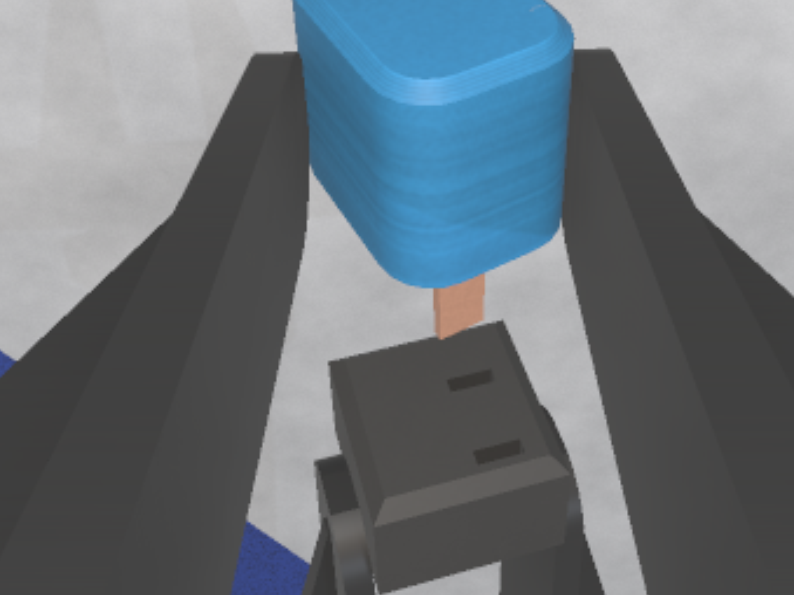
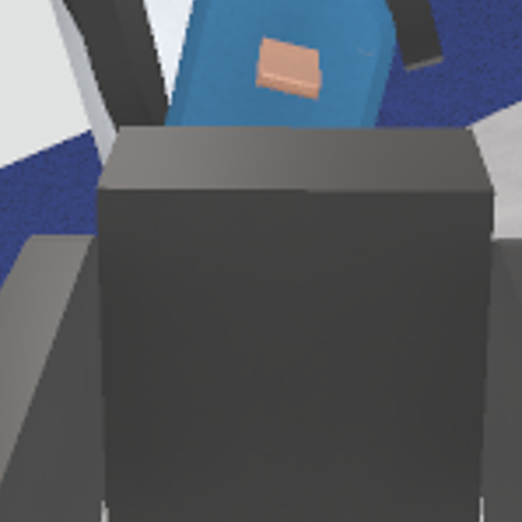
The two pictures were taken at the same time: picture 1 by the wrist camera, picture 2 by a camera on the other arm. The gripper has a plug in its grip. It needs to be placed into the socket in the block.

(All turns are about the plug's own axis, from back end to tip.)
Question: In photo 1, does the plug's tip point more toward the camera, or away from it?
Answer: away
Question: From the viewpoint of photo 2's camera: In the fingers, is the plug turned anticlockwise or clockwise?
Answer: clockwise
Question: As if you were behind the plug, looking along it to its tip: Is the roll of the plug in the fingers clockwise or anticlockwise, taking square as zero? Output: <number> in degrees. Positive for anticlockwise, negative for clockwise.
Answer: +29
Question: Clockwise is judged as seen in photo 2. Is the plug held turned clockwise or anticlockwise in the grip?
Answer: clockwise
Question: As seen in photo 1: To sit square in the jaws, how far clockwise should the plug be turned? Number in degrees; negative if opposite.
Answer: +29
